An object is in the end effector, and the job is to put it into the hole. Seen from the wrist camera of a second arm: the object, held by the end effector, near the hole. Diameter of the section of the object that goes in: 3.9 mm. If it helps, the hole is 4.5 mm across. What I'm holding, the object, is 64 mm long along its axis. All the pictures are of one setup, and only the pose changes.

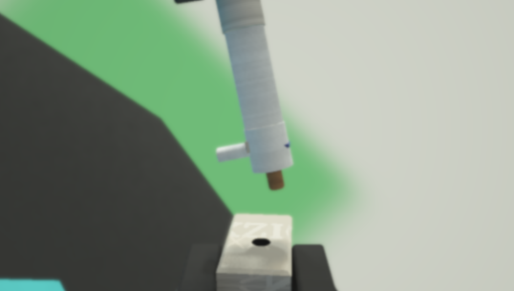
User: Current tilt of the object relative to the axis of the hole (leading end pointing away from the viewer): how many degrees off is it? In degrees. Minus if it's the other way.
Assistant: -7

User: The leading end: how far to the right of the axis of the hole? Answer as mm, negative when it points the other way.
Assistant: +4

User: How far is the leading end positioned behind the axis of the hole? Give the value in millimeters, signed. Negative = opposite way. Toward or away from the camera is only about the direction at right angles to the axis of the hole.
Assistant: +4

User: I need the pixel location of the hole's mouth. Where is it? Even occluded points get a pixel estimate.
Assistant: (261, 242)

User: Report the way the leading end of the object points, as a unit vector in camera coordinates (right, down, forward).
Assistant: [0.21, 0.97, 0.09]

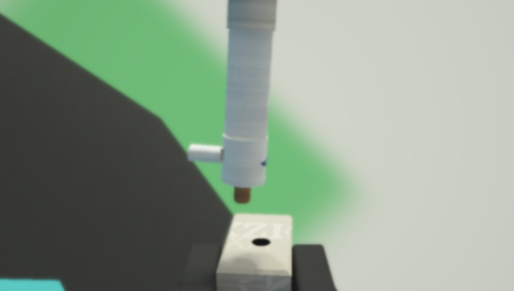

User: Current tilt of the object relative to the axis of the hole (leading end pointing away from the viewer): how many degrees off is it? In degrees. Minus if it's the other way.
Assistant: 0

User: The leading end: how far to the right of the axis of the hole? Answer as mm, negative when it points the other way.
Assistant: -5

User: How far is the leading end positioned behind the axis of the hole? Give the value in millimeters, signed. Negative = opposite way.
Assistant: -2

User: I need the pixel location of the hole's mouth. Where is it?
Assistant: (261, 242)

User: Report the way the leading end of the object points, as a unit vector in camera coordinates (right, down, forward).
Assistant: [-0.06, 0.97, 0.22]
